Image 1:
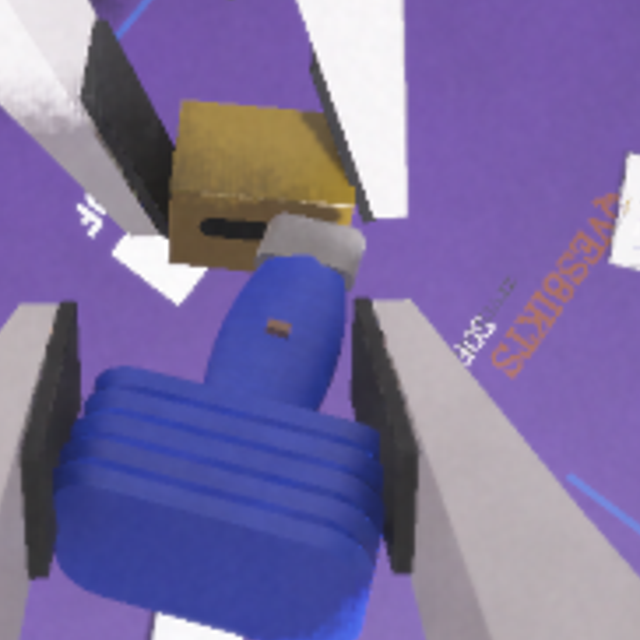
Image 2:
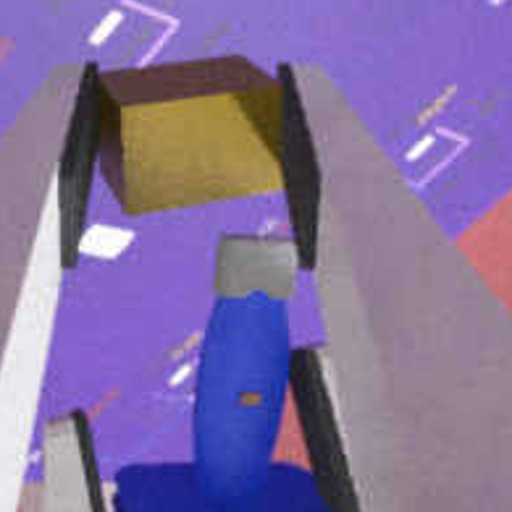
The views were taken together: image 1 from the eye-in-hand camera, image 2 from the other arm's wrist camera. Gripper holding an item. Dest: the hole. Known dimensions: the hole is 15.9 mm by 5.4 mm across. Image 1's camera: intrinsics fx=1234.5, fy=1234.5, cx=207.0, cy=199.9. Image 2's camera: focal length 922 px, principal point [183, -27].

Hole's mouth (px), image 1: [246, 230]
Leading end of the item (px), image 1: [318, 231]
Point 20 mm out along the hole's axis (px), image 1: [238, 330]
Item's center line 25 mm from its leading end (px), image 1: [279, 341]
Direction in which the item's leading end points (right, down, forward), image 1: [0.29, -0.61, 0.74]
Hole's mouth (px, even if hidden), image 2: [181, 186]
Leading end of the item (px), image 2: [259, 238]
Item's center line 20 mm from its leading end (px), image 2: [246, 348]
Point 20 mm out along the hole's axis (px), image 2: [184, 282]
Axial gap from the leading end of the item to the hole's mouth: 7 mm
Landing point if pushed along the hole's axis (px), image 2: [258, 200]
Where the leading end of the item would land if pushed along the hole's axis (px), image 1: [319, 195]
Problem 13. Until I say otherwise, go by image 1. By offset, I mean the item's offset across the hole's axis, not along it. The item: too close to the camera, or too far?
Too close
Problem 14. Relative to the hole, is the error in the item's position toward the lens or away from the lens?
Toward the lens
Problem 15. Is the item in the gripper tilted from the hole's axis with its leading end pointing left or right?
Right
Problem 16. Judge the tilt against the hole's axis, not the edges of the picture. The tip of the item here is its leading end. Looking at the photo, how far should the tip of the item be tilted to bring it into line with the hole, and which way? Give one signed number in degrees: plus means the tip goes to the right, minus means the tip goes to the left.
-12°
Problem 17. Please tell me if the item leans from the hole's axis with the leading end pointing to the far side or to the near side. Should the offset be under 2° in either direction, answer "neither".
Far side
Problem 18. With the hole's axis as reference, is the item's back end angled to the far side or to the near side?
Near side
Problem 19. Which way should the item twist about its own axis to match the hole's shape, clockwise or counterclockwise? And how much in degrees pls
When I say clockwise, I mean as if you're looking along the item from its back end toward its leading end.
Clockwise, 3°
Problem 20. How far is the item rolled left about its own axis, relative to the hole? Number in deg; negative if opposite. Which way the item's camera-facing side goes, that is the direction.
3
